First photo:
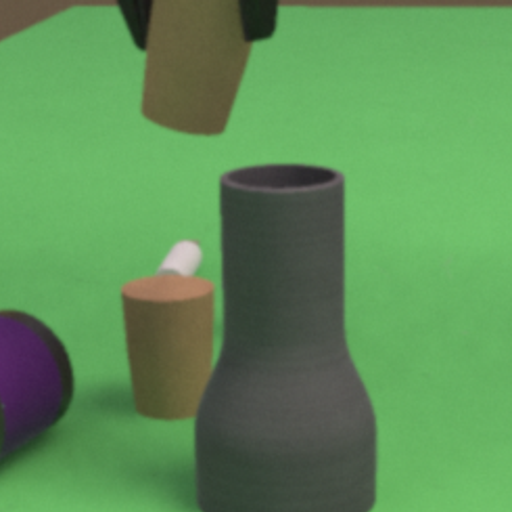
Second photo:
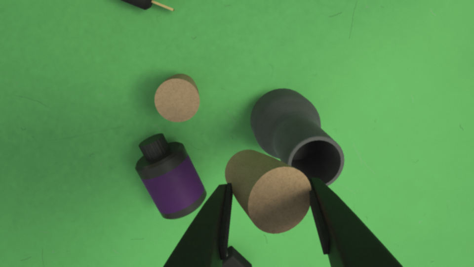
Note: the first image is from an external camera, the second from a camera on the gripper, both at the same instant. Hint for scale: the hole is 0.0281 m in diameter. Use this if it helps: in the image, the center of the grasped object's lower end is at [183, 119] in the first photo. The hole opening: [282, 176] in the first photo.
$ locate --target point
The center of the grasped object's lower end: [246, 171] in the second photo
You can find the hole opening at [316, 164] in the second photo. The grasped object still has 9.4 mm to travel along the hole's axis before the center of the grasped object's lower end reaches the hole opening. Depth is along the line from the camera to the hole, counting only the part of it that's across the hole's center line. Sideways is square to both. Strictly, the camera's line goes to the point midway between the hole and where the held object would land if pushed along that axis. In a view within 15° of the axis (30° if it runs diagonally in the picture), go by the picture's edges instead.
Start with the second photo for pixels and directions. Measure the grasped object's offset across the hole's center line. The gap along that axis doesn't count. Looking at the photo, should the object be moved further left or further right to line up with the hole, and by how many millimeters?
Further right, 34.6 mm
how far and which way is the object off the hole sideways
34.6 mm left
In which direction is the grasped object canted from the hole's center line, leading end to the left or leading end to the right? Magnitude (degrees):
Left, 15 degrees
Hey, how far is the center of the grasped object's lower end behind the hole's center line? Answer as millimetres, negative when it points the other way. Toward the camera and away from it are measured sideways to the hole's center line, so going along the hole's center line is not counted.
-20.1
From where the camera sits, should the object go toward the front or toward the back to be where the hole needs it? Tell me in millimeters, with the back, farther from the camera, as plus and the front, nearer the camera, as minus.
+20.1 mm
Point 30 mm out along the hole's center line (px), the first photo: [280, 56]
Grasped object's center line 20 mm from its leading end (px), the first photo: [198, 47]
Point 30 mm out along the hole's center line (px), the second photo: [336, 189]
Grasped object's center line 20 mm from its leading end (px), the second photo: [262, 184]
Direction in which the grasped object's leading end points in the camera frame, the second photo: [-0.33, -0.20, 0.92]
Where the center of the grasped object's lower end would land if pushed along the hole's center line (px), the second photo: [244, 164]
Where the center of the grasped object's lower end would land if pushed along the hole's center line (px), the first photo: [184, 154]
